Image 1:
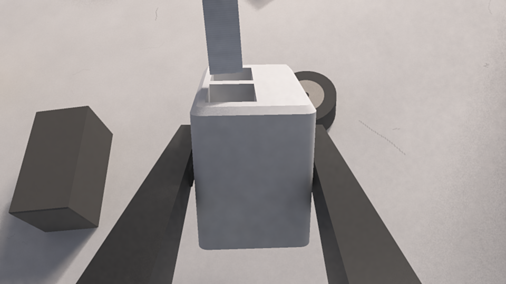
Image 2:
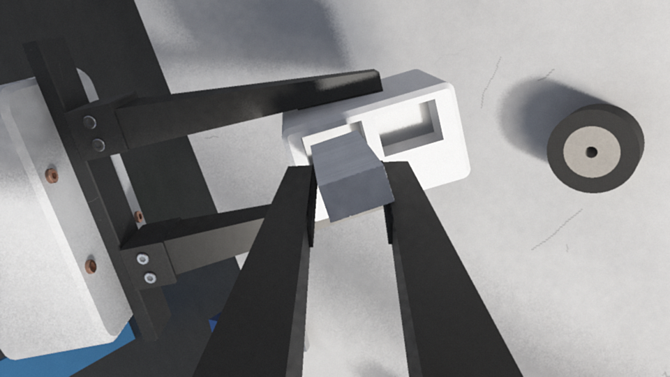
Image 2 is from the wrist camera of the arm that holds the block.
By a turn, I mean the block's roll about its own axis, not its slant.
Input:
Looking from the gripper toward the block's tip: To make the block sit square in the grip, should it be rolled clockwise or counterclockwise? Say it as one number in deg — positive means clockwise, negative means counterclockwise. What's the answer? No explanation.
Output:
15
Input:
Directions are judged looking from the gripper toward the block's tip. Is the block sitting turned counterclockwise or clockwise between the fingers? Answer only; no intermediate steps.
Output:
Counterclockwise
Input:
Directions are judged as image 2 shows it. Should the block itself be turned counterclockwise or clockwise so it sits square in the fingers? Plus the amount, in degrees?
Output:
15 degrees clockwise
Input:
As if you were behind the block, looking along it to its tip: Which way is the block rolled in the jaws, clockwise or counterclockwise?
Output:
Counterclockwise
